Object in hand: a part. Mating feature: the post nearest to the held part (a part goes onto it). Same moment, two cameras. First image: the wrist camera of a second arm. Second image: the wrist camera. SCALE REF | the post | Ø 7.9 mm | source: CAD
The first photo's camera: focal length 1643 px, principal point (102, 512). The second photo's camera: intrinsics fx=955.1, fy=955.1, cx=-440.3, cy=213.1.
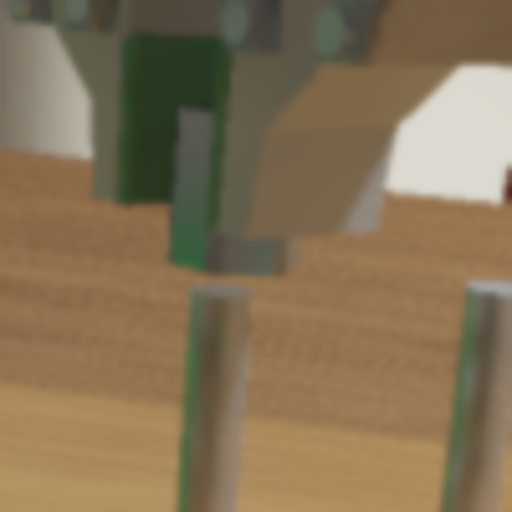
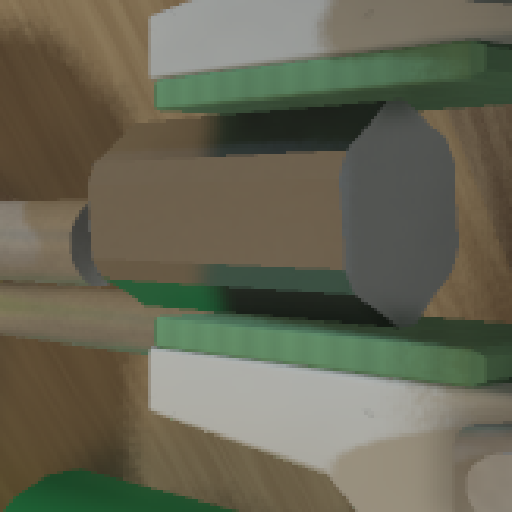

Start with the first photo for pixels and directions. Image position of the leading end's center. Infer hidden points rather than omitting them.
(232, 265)
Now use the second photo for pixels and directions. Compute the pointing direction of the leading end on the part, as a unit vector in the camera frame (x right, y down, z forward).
[-0.42, 0.00, 0.91]
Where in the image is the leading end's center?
(143, 213)
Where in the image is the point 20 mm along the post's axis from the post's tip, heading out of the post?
(358, 250)
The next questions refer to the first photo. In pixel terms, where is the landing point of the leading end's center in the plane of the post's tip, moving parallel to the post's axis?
(230, 294)
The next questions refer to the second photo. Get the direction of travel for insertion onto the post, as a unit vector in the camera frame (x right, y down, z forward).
[-0.42, 0.00, 0.91]
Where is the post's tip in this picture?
(100, 243)
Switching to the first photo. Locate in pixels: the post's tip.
(222, 290)
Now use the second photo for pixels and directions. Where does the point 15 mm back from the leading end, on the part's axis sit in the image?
(341, 213)
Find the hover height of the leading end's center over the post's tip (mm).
3.6 mm
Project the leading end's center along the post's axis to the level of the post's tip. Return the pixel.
(105, 213)
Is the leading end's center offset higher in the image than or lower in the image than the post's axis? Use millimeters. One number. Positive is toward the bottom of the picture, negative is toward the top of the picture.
-2.7
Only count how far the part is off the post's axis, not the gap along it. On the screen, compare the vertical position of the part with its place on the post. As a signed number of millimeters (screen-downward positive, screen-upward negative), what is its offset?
-2.7 mm
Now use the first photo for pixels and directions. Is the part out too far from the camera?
No
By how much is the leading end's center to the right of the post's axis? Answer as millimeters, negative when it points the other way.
1.1
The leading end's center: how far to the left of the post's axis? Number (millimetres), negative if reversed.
-1.1
